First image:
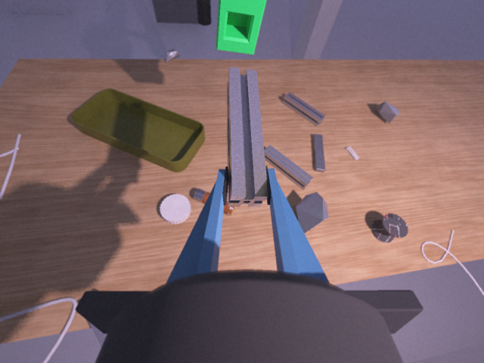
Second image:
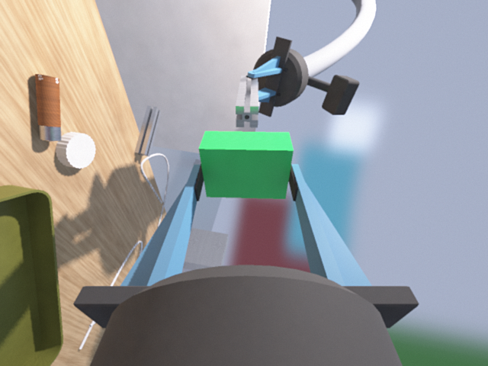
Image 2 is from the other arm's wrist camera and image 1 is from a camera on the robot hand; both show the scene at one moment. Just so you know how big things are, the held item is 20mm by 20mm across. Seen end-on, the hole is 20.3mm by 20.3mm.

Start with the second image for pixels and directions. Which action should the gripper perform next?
It's lined up and straight, so guide it straight in.
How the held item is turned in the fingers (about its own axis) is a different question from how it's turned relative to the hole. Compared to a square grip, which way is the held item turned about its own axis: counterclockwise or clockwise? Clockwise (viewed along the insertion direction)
clockwise
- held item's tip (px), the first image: (240, 79)
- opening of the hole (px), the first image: (238, 28)
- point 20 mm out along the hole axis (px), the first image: (238, 43)
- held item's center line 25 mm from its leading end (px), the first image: (242, 105)
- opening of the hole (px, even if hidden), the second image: (244, 156)
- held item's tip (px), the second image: (247, 117)
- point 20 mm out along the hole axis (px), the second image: (245, 141)
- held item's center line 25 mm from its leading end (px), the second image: (247, 106)
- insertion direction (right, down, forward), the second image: [-0.03, 0.63, -0.77]
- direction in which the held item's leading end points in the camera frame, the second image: [-0.03, 0.63, -0.77]
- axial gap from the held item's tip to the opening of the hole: 0.0624 m
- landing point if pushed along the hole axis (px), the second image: (244, 156)
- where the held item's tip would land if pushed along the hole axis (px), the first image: (238, 28)
